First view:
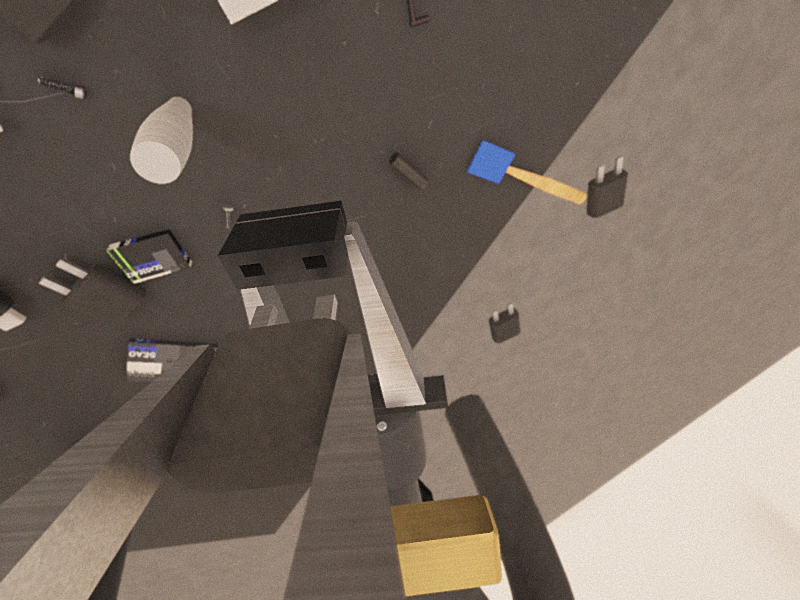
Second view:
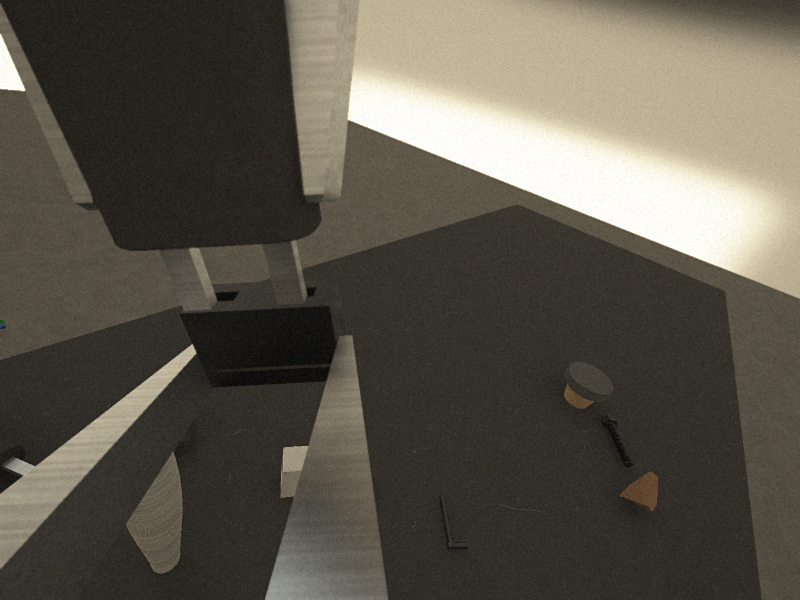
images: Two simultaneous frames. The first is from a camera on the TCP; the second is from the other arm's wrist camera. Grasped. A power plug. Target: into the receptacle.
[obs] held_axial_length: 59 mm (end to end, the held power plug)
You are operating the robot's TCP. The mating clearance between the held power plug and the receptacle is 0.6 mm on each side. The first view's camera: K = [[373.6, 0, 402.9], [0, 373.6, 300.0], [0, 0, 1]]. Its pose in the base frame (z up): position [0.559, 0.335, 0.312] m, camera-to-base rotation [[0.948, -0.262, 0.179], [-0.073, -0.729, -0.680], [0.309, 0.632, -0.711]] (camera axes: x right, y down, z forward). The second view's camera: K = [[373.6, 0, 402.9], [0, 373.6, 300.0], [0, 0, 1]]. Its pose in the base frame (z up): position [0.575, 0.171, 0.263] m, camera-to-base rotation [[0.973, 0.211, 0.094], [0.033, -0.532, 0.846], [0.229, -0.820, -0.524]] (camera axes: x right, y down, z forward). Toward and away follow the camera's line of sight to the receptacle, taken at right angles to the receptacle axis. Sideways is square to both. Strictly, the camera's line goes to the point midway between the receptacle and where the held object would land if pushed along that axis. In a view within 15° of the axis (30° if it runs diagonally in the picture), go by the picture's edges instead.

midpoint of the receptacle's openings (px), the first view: (283, 266)
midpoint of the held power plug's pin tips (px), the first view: (297, 303)
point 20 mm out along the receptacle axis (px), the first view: (270, 306)
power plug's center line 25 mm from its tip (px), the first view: (284, 358)
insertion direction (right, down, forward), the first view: [-0.04, -0.68, 0.73]
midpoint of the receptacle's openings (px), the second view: (262, 294)
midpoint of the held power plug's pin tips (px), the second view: (247, 304)
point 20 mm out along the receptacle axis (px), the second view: (243, 226)
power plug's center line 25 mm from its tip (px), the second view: (216, 203)
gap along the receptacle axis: 5 mm
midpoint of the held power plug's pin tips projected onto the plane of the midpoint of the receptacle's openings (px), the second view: (252, 321)
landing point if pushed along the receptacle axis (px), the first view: (299, 294)
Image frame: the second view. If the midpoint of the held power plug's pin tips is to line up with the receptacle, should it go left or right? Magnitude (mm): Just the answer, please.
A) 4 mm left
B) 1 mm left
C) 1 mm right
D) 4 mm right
D
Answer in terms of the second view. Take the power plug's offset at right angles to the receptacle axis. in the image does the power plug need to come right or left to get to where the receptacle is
right
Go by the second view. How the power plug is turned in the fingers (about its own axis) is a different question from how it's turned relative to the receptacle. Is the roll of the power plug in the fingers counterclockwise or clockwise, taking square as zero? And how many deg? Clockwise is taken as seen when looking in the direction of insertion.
counterclockwise, 5.4°
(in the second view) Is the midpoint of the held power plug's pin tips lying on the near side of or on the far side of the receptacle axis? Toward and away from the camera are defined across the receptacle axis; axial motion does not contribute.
near side
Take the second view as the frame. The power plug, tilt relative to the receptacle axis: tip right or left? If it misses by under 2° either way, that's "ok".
ok
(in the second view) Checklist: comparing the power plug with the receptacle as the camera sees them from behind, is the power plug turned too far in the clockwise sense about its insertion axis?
No
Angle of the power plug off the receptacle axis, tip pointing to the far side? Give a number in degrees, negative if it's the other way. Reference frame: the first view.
0.6
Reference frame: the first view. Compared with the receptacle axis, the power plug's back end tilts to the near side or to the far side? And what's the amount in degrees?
near side, 0.6°
